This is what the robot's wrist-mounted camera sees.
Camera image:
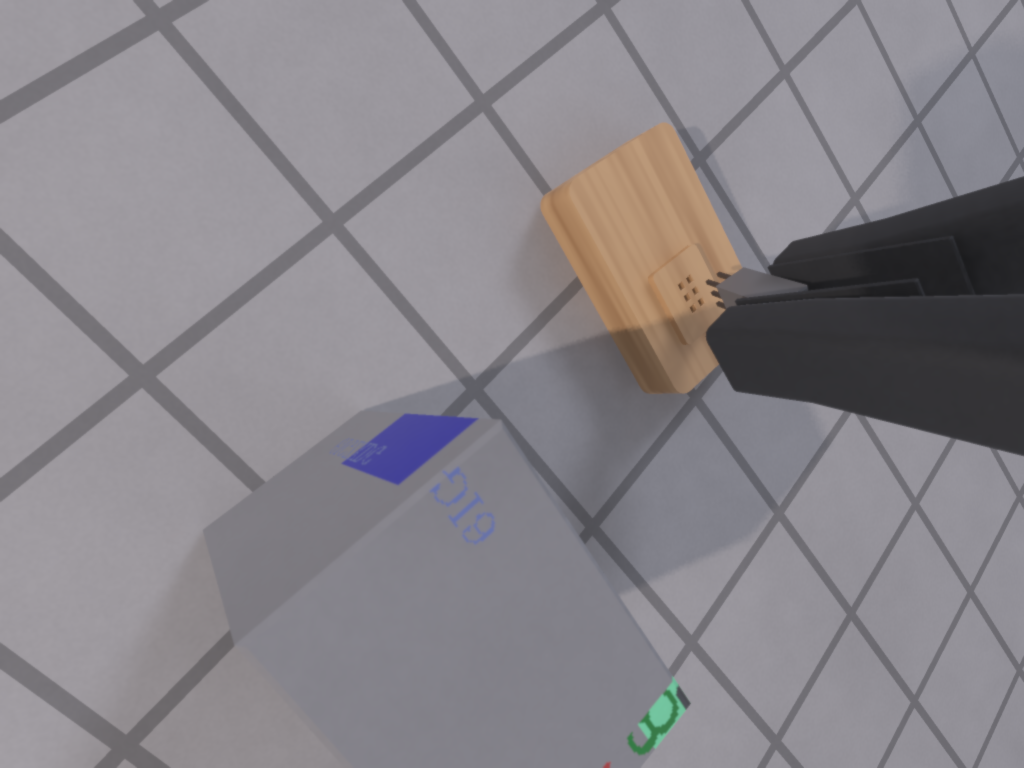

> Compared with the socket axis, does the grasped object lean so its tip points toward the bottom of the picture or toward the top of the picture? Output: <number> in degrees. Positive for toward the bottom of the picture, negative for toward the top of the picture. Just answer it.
-17
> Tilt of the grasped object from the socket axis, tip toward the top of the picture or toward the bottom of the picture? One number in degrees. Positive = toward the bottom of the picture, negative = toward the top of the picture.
-17
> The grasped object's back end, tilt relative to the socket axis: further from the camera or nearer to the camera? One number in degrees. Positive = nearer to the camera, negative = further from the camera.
16
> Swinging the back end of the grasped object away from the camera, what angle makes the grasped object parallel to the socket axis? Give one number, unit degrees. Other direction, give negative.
16
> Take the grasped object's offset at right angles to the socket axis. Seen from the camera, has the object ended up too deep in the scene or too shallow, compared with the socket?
Too deep
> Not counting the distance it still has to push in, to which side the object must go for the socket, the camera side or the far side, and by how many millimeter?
To the camera side, 3.4 mm.
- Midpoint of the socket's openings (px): [691, 294]
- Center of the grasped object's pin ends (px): [718, 288]
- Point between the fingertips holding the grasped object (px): [768, 314]
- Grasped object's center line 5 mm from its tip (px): [732, 294]
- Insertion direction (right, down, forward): [-0.46, 0.02, 0.89]
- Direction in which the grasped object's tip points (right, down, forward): [-0.25, -0.32, 0.91]
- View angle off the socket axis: 43°
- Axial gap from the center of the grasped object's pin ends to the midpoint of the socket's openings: 3.6 mm
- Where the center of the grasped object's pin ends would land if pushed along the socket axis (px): [704, 291]
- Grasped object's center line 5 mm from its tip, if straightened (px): [738, 285]
